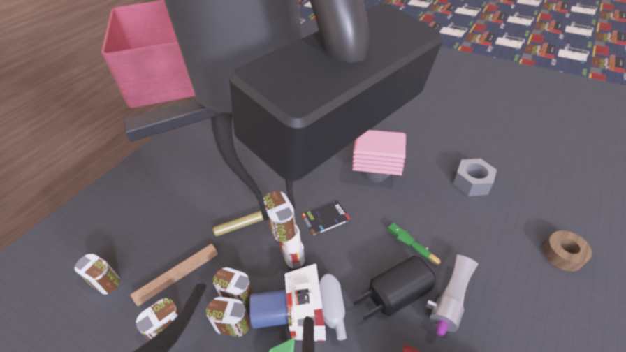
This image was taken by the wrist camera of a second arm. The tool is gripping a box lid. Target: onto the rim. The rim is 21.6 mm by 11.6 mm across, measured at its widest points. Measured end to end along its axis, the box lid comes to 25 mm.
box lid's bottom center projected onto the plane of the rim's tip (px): [282, 232]
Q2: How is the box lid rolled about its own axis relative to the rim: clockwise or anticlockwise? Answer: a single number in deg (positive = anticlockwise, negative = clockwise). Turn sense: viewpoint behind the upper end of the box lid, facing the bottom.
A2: +0.2
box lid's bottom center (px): [281, 227]
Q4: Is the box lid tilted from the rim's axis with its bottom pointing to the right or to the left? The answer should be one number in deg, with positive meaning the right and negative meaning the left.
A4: 0.0
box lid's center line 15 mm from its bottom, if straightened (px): [279, 214]
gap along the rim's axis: 7 mm
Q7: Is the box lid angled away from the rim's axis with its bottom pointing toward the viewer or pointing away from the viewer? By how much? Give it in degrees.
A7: 0.0 deg
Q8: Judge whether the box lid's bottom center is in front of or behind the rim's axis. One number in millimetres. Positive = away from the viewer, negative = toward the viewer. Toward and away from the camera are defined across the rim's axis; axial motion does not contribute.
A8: -4
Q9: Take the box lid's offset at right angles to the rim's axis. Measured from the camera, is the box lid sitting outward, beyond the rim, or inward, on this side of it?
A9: Inward
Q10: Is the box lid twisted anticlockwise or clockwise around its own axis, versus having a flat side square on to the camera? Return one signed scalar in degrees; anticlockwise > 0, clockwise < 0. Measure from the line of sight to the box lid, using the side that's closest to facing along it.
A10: +14.7
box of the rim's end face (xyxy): [278, 216, 299, 238]
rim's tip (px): [288, 227]
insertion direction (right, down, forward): [0.04, 0.69, 0.72]
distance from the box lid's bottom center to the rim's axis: 6 mm
